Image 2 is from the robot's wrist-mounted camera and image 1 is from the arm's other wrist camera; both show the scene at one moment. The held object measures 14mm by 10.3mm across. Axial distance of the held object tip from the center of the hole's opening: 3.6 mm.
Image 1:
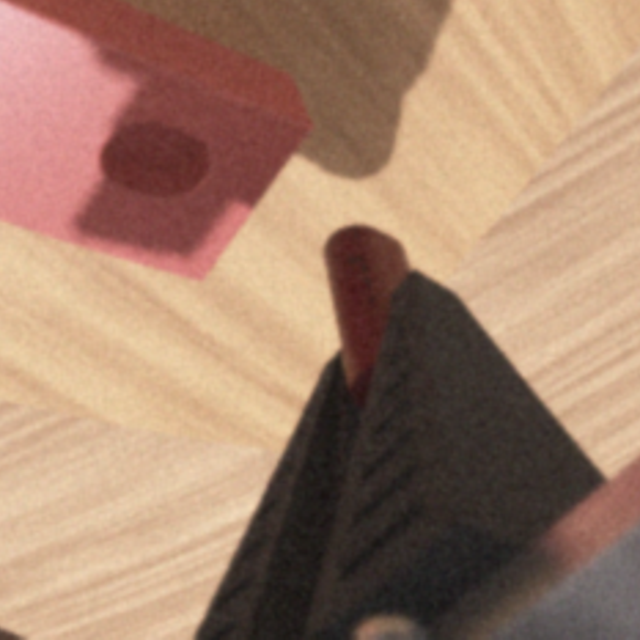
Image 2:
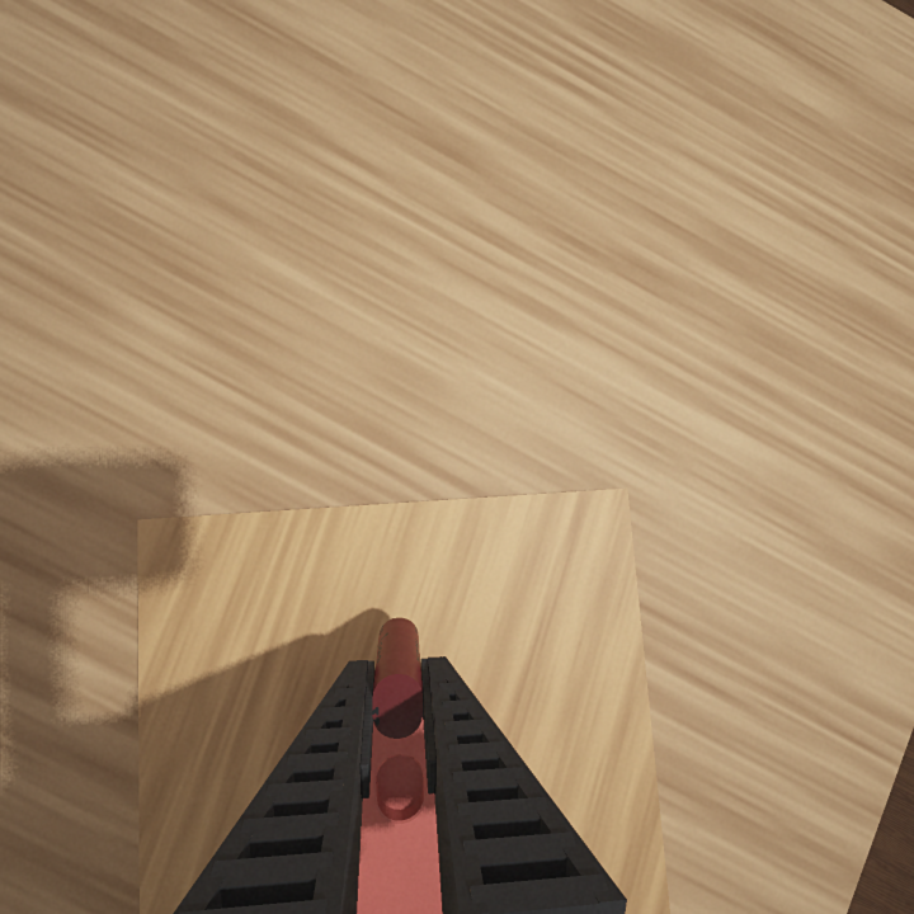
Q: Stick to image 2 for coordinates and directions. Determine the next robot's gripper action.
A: Tilt the held object's rear end 12° toward the camera, pivoting on its tip. Turn it 3° counterclockwise, as seen from its rear end. Move the held object 37.3 mm away from the camera. Then guide it straight in.
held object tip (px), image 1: (364, 254)
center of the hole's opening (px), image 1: (156, 163)
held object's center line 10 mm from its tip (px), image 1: (375, 295)
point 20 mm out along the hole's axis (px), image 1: (178, 265)
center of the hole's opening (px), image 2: (400, 788)
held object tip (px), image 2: (398, 643)
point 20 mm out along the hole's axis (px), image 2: (400, 832)
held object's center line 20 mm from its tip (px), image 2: (398, 682)
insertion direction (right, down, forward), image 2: [-0.10, 0.11, 0.99]
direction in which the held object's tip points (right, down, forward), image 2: [-0.10, -0.09, 0.99]
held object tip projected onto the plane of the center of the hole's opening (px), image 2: (398, 640)
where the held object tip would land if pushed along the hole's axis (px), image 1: (357, 238)
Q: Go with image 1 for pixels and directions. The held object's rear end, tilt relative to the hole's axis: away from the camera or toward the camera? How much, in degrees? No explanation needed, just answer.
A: toward, 9°
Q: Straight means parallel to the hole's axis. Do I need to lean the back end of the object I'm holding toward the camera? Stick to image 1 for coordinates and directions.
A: No.
